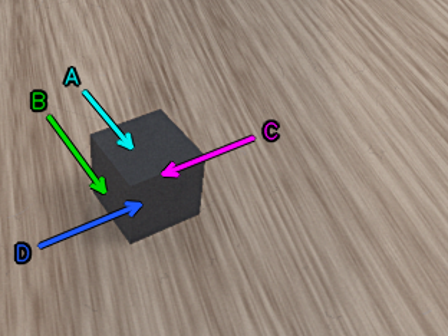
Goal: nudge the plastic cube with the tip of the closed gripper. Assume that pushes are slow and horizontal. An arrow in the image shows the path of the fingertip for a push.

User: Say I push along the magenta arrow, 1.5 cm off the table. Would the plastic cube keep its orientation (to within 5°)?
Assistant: No.
